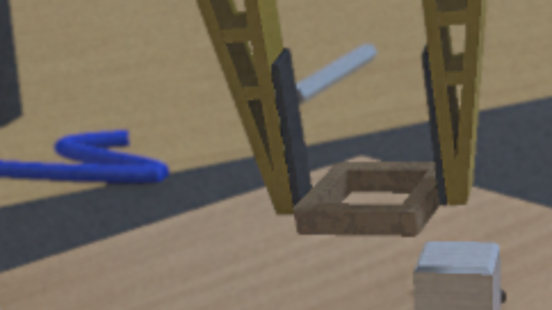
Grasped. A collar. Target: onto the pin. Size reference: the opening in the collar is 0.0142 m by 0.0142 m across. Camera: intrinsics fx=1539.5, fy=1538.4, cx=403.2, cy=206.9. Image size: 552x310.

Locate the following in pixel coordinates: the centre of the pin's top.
(457, 253)
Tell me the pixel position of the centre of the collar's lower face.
(377, 210)
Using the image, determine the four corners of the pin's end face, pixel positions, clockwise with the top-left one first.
(428, 241), (494, 242), (487, 267), (419, 265)
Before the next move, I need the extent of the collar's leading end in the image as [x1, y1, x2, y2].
[295, 185, 455, 237]
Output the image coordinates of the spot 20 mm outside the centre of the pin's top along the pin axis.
(454, 135)
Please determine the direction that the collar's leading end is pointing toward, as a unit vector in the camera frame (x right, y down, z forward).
[0.12, 0.92, 0.38]
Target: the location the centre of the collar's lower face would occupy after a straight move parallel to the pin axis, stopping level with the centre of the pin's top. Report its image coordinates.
(379, 257)
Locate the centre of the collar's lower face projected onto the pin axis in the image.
(456, 206)
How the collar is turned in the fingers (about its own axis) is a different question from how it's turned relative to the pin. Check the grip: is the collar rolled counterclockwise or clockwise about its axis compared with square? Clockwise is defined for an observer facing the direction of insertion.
Clockwise
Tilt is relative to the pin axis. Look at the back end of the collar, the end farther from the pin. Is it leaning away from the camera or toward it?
Toward it
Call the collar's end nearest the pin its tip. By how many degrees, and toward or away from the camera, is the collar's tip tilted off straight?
3 degrees, away from the camera.
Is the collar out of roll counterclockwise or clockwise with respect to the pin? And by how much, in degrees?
10° clockwise
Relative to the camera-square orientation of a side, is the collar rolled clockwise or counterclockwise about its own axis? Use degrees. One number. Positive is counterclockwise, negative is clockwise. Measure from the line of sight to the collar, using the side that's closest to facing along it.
-22
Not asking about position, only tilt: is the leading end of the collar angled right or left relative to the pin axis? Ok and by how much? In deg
5° right
